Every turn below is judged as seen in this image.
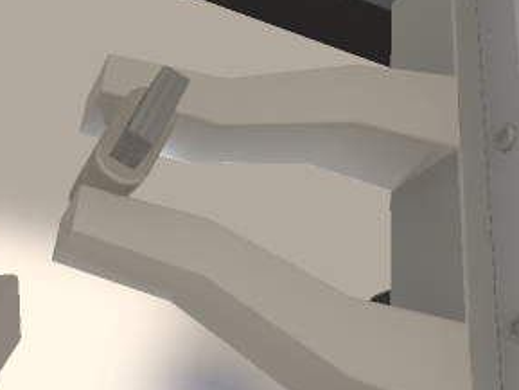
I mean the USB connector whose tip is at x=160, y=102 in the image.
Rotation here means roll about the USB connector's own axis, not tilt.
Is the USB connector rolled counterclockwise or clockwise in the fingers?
Clockwise
